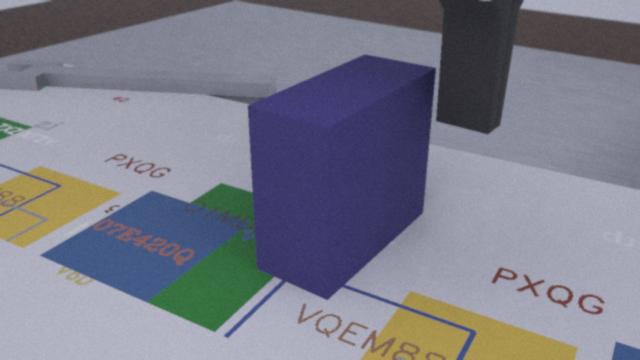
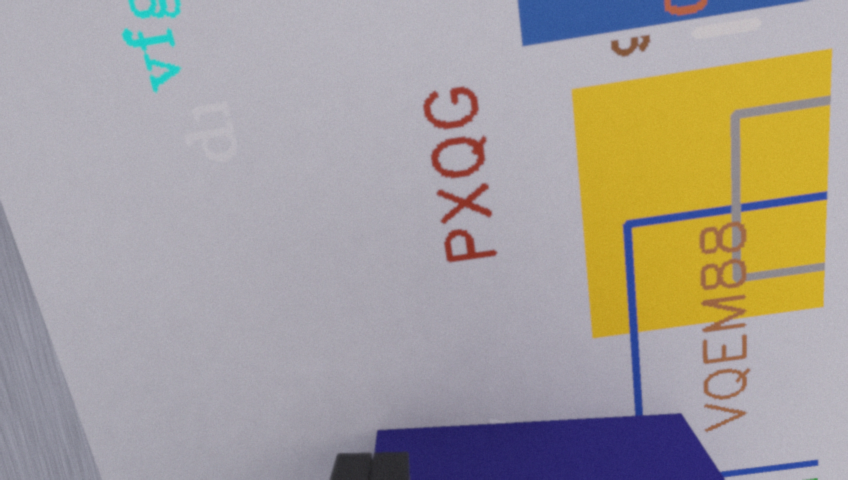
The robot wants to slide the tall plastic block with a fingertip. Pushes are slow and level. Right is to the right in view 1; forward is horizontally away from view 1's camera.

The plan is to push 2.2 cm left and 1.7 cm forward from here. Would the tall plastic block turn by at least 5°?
Yes.
